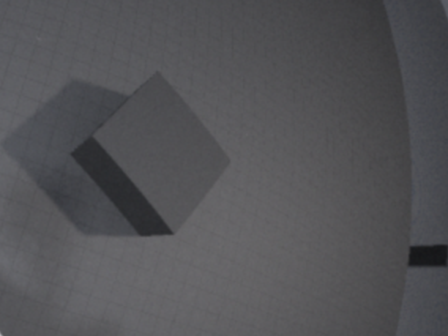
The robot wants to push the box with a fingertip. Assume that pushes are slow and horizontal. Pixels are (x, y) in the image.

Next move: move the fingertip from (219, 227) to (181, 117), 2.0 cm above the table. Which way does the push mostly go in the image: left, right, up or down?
up

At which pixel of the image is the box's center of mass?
(151, 156)

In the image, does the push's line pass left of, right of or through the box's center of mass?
Right of it

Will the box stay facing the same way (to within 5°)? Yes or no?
No
